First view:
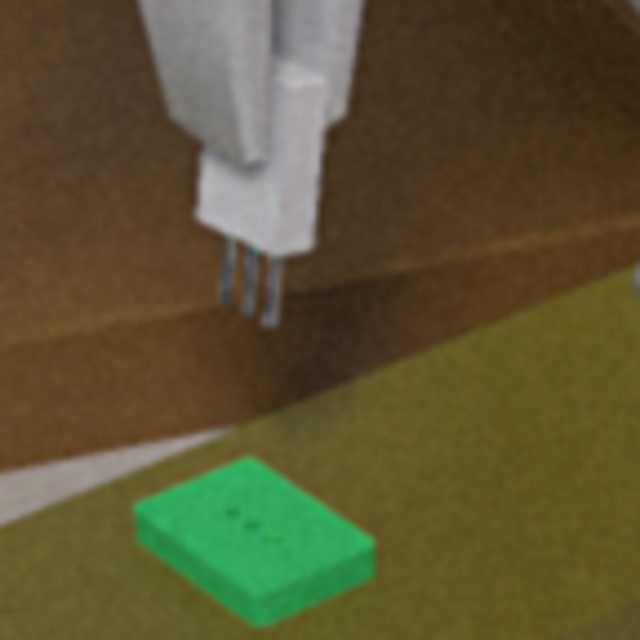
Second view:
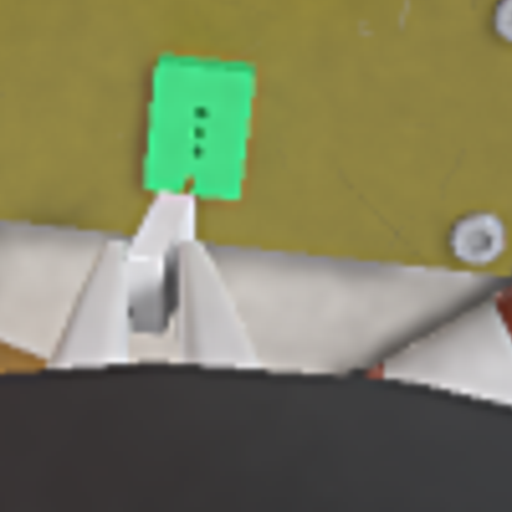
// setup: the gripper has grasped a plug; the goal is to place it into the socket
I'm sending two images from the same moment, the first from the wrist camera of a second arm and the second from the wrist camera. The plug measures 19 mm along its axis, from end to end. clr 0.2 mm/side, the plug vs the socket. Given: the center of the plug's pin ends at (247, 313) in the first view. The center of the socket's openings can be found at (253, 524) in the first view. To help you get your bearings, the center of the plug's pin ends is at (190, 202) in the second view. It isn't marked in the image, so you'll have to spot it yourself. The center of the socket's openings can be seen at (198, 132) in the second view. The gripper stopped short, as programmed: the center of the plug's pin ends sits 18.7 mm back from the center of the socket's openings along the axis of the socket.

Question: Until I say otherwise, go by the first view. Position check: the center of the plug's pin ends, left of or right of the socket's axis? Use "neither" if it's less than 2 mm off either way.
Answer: neither
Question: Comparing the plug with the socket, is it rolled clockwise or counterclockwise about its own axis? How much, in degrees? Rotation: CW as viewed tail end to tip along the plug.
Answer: Counterclockwise, 5 degrees
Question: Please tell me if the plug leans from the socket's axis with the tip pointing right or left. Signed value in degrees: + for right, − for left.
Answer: -7
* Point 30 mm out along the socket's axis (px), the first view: (235, 173)
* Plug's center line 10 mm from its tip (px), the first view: (258, 185)
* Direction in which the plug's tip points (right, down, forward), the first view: [-0.13, 0.90, 0.41]
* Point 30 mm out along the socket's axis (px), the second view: (184, 260)
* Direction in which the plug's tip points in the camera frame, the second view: [0.25, -0.44, 0.86]
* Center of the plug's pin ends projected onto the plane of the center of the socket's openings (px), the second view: (198, 128)
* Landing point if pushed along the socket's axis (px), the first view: (258, 528)
